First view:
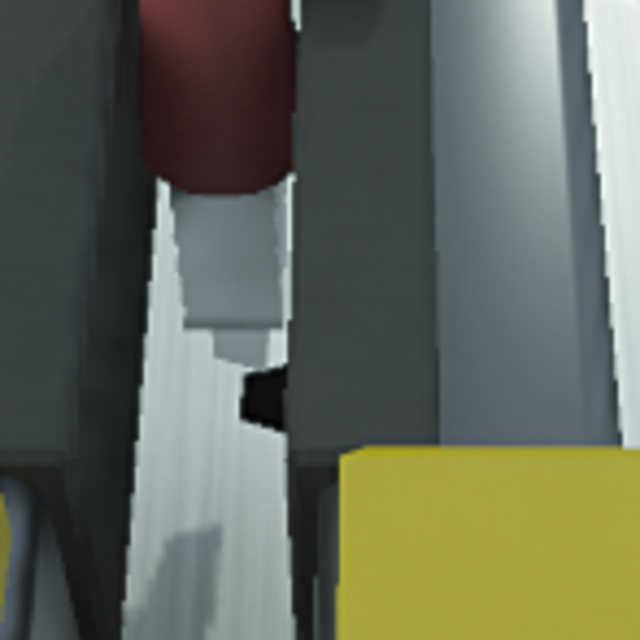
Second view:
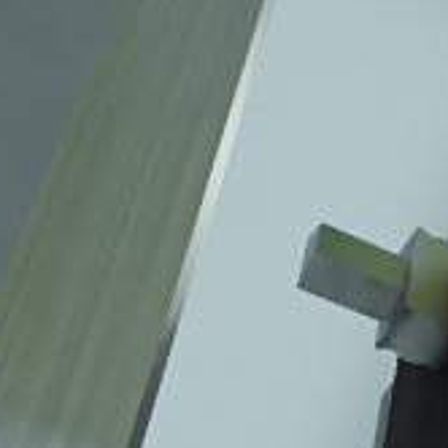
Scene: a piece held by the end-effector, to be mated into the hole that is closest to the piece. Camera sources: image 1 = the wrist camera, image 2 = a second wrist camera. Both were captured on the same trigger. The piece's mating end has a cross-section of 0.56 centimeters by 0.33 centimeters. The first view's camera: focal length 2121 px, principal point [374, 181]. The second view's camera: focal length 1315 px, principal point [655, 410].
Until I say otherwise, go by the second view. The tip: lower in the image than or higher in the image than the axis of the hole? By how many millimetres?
0.0 mm
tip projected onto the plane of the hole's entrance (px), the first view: [240, 419]
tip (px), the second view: [309, 249]
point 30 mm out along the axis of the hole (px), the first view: [278, 98]
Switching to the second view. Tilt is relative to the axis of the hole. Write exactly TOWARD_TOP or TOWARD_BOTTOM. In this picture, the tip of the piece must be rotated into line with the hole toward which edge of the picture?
TOWARD_TOP
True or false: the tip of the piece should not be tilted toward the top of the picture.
False
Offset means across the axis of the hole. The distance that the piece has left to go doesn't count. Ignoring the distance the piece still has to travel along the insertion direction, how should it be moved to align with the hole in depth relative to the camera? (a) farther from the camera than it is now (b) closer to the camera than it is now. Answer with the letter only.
a
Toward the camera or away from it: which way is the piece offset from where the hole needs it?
Toward
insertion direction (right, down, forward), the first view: [-0.06, 0.63, 0.78]
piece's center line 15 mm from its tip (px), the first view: [230, 185]
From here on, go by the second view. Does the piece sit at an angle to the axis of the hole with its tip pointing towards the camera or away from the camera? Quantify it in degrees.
2.4° away
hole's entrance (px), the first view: [267, 397]
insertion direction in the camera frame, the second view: [-0.80, -0.37, -0.47]
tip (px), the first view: [242, 336]
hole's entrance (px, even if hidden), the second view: [188, 193]
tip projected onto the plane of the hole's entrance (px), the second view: [192, 195]
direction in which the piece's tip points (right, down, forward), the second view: [-0.83, -0.35, -0.43]
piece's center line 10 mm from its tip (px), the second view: [426, 298]
